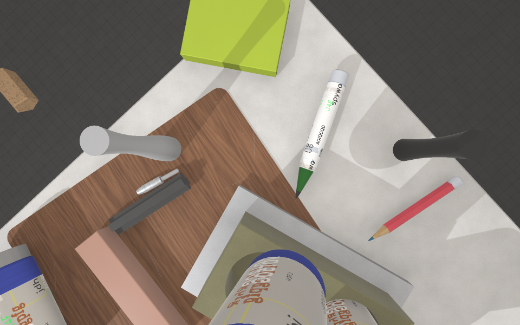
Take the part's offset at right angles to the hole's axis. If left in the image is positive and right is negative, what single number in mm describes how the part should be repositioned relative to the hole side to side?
+14.5 mm

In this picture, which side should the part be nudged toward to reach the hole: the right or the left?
It should be nudged toward the left.

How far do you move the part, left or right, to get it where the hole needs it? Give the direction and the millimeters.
14.5 mm left

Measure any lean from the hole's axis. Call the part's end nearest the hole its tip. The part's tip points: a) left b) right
b

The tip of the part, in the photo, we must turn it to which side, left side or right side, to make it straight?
left

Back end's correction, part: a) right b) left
a

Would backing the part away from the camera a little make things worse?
No
